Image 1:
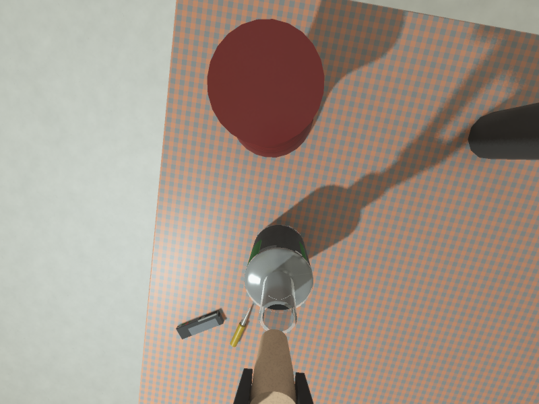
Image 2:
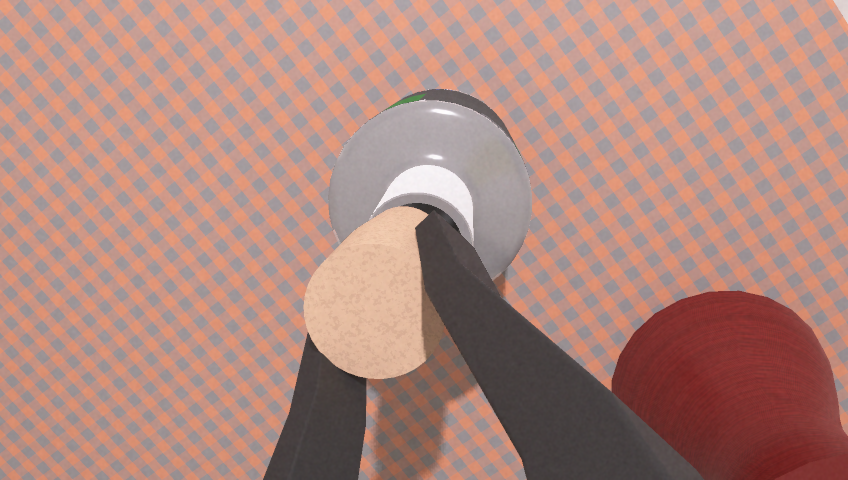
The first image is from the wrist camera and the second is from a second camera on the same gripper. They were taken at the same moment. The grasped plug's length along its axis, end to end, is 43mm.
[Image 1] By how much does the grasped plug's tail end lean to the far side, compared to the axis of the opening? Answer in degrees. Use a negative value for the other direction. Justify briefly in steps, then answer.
Tip at [273, 340]
30 mm back along its center line: [273, 385]
If it were straight, that would be at [272, 384]
The difference has a component of 1.0 px to the far side
At about 1.58 px/mm, that's 1.0 / 1.58 = 0.6 mm
Its tail end leans asin(0.6 / 30) = 1° that way, so its tip points to the near side
=> 1

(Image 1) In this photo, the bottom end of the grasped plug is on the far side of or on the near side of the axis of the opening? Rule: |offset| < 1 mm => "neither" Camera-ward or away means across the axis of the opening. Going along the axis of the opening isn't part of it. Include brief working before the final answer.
Image 1: tip at [273, 340], opening at [277, 318]
Image 2: tip at [404, 245], opening at [417, 247]
Let g be the gap along the axis, d the offset away from image 1's camera, and s the offset to the right in image 1
s ≈ -2.3 mm
In image 1 it looks 13.4 mm out along the axis: 0.6 g + 0.8 d + 0.01 s = 13.4
In image 2 it looks -2.9 mm across the axis (right is positive): -0.88 d - 0.47 s = -2.9
Solving: g = 16.3 mm, d = 4.5 mm
=> Far side

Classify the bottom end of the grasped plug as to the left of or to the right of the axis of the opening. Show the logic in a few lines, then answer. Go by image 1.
Tip at [273, 340], opening at [277, 318]
Gap along the axis ≈ 16.1 mm
Pushed straight in, it lands at [274, 323]
Its miss has a component of 3.3 px left
Scale that way ≈ 1.4 px/mm
Offset = 3.3 / 1.4 = 2.4 mm
=> Left
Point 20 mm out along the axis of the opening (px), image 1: [277, 339]
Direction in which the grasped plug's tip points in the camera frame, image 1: [0.03, -0.21, 0.98]
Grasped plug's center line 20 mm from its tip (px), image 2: [392, 272]
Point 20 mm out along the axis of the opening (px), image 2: [410, 271]
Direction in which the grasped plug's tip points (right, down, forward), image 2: [0.09, -0.25, 0.96]
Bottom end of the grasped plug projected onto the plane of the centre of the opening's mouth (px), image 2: [410, 228]
